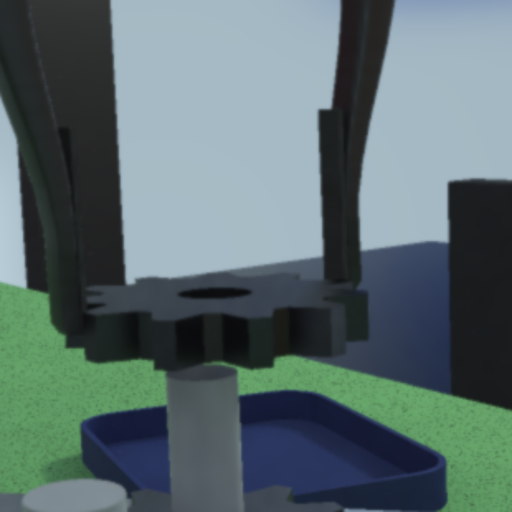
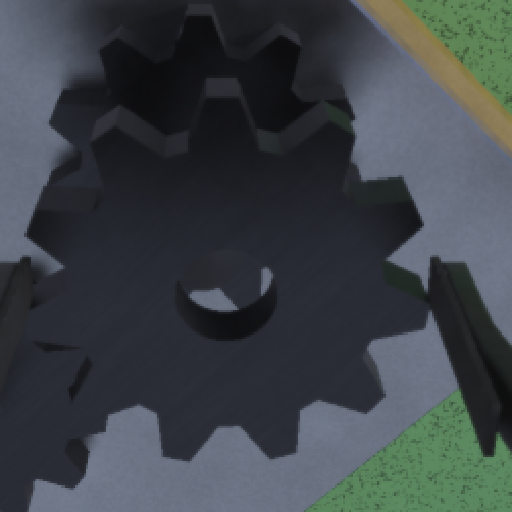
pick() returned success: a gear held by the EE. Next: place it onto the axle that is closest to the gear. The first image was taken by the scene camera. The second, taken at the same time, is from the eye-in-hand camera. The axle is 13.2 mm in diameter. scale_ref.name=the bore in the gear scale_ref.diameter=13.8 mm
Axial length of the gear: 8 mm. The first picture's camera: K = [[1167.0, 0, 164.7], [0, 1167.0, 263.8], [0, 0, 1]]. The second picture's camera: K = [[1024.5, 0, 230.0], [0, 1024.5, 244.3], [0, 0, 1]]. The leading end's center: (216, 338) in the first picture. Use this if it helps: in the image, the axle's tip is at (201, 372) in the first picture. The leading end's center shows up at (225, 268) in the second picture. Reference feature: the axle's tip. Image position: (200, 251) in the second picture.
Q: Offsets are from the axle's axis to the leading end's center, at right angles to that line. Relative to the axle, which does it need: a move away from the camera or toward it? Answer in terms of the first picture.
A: toward

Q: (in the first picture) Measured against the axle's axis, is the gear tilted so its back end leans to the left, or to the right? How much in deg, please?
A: right, 1 degree

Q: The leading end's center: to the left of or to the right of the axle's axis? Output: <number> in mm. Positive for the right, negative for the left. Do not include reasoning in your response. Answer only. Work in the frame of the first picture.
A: 3.0

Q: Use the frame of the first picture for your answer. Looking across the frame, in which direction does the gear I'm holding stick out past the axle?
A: To the right.
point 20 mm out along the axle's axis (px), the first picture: (196, 263)
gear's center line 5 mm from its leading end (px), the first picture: (215, 311)
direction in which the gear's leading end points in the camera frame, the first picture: [0.04, 0.99, 0.13]
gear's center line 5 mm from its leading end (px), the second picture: (225, 284)
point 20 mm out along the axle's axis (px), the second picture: (198, 319)
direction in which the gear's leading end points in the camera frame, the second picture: [-0.02, -0.43, 0.90]
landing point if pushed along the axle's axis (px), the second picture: (225, 250)
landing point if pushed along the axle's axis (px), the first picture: (217, 369)

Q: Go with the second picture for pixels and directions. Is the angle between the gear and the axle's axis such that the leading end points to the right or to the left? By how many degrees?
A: left, 1 degree
